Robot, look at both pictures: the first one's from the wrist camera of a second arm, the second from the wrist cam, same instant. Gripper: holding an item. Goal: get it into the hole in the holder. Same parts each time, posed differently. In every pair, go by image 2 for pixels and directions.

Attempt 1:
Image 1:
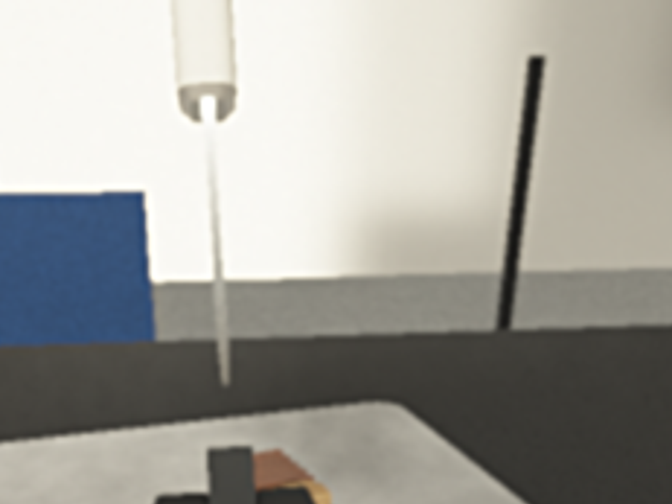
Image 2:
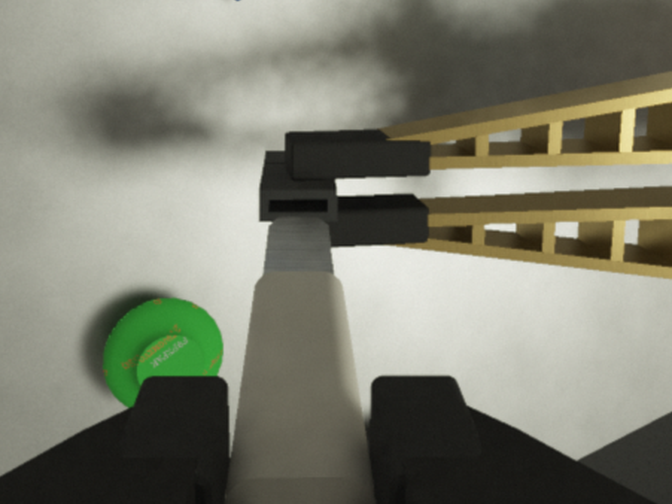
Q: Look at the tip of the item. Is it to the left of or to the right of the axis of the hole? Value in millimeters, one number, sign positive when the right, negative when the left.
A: 0.0

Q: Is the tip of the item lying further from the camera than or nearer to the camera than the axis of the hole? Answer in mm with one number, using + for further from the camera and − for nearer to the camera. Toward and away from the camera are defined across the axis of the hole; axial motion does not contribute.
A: 0.0

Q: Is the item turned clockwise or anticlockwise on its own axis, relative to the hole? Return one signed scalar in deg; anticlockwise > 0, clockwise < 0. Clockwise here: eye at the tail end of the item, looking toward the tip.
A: 0
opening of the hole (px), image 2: (298, 205)

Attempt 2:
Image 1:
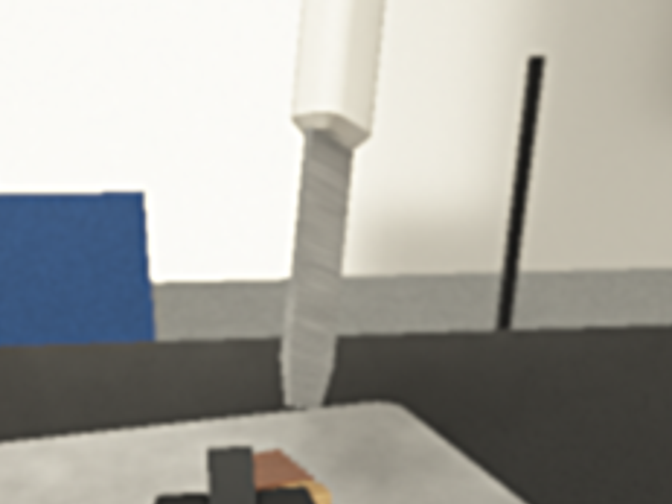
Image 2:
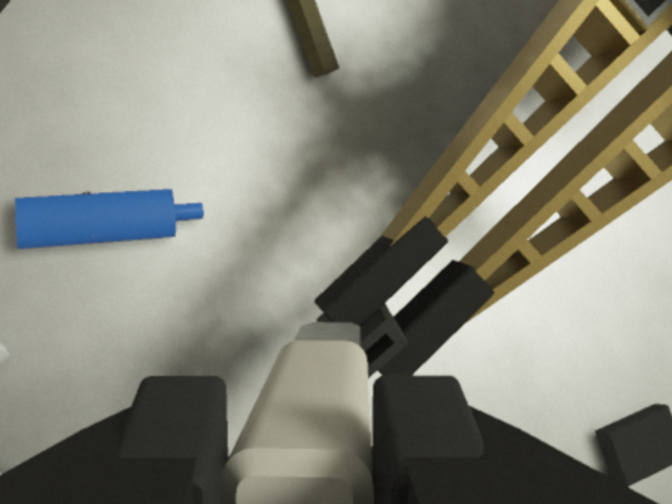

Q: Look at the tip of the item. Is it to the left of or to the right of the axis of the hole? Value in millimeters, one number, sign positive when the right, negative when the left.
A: -5.6

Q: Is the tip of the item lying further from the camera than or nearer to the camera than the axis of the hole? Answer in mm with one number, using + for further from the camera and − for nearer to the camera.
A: -12.2

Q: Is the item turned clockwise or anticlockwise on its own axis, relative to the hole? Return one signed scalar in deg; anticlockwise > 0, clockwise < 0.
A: -42
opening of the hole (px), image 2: (367, 357)
